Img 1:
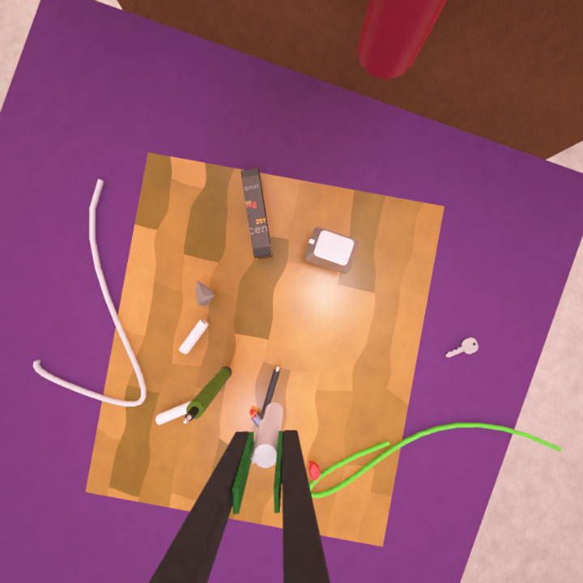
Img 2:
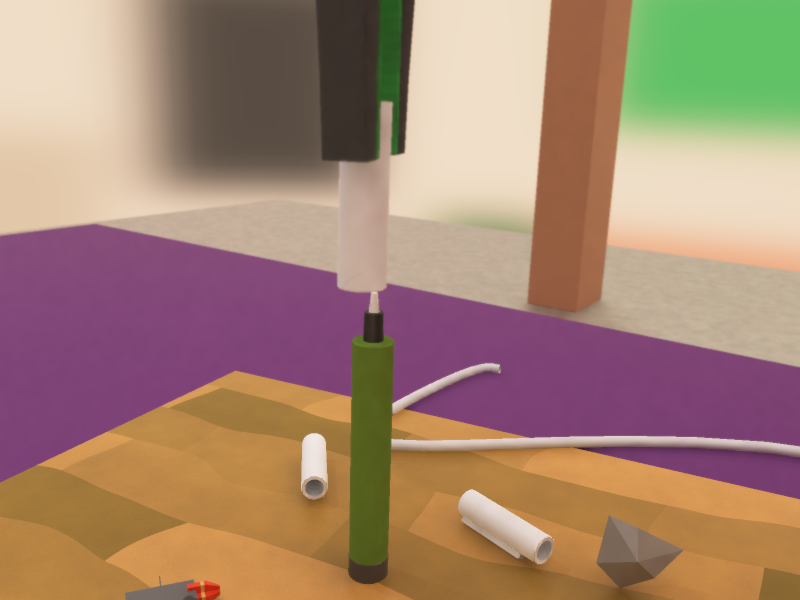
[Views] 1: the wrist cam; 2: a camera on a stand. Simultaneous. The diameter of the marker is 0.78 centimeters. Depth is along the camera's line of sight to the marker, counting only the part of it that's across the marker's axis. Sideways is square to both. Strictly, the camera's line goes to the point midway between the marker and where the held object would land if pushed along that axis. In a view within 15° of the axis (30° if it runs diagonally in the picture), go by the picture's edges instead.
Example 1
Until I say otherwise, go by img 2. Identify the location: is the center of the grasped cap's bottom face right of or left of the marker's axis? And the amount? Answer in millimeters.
left, 3.8 mm

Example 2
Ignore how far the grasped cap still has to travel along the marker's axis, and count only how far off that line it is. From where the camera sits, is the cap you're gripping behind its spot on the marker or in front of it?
In front

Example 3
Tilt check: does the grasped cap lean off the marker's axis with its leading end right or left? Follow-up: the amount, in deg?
0 deg

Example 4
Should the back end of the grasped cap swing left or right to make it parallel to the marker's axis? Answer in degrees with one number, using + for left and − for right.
0

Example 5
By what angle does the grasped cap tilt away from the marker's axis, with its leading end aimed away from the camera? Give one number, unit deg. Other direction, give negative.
-2
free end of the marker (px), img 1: (185, 422)
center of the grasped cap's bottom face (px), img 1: (274, 410)
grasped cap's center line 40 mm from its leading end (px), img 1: (266, 448)
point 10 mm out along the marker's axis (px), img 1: (179, 429)
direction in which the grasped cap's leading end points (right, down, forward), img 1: [0.03, 0.00, 1.00]
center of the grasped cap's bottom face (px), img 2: (361, 287)
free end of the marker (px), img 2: (374, 292)
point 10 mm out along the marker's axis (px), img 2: (375, 265)
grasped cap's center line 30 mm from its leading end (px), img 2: (364, 168)
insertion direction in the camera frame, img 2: [-0.03, 0.97, 0.26]
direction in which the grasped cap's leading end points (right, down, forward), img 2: [-0.04, 0.97, 0.23]
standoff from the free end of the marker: 21.5 mm
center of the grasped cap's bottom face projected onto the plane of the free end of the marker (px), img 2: (360, 366)
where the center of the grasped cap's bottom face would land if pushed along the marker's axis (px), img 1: (276, 397)
